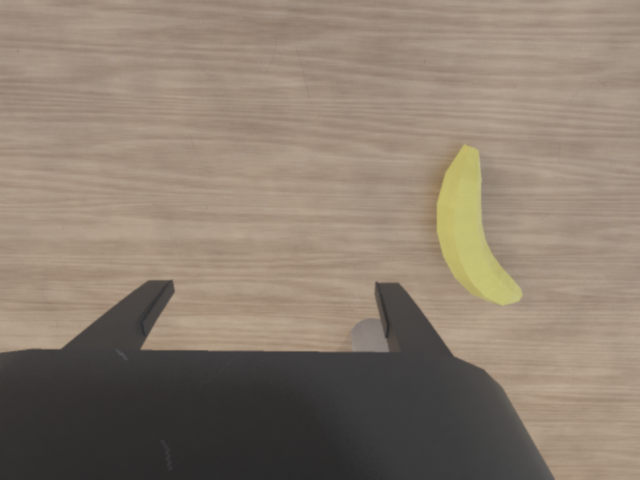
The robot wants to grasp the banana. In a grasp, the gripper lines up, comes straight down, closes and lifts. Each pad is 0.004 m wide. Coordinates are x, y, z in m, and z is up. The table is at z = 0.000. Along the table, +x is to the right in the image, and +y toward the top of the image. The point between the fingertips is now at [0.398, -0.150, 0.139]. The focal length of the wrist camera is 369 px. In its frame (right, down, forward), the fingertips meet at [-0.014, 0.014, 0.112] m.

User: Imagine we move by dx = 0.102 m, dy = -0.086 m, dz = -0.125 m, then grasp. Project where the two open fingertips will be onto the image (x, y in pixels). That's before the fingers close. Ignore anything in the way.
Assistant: [400, 294] and [485, 294]

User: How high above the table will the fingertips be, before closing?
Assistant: 0.013 m

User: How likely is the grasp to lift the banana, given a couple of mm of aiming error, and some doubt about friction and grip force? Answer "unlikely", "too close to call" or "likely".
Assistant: unlikely

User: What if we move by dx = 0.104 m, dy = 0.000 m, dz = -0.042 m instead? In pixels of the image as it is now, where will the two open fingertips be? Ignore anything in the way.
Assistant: [465, 229] and [613, 231]

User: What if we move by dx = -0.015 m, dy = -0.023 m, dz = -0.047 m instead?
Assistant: [186, 272] and [323, 274]
